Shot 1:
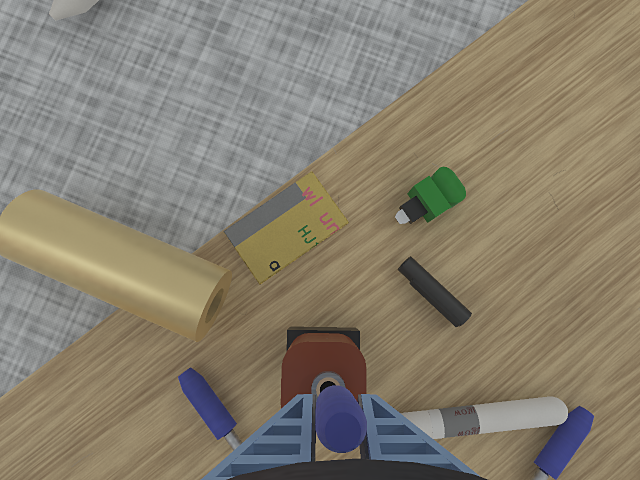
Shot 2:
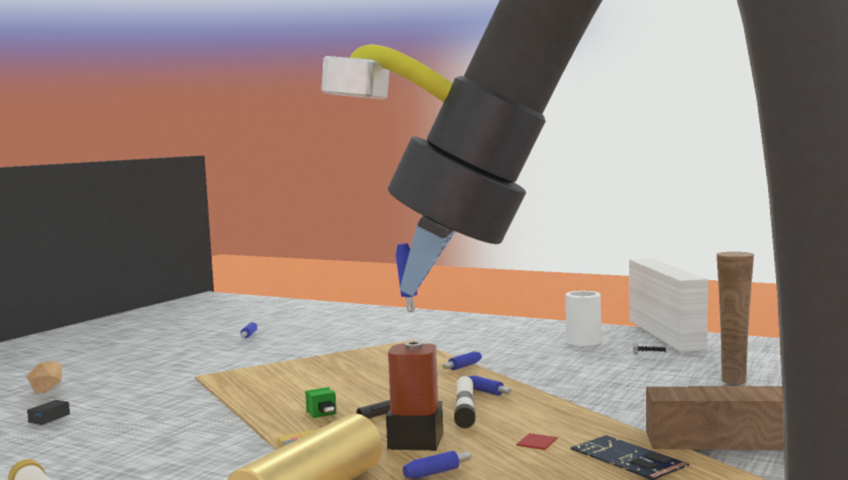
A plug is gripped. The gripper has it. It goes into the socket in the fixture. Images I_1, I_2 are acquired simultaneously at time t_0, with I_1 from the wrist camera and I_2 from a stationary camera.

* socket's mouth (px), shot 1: (328, 390)
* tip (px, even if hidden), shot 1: (334, 401)
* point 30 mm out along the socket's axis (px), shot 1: (330, 411)
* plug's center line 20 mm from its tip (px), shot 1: (337, 411)
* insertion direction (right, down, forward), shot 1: [0.00, 0.13, 0.99]
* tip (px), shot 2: (411, 311)
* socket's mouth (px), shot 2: (413, 343)
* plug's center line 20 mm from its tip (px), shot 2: (407, 282)
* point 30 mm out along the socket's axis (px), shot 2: (411, 300)
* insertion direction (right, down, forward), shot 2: [0.04, 0.99, 0.13]
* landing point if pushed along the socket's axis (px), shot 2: (412, 342)
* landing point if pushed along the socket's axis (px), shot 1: (332, 387)
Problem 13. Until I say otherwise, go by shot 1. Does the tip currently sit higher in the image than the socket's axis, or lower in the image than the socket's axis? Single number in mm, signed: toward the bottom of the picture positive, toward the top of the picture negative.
-1
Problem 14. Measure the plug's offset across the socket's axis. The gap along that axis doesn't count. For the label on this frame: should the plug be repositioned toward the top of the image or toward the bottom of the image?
Bottom
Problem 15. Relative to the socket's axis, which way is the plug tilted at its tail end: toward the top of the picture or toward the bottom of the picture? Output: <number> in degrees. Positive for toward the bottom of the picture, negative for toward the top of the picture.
-5
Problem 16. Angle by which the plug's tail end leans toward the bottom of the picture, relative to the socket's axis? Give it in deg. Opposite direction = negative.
-5
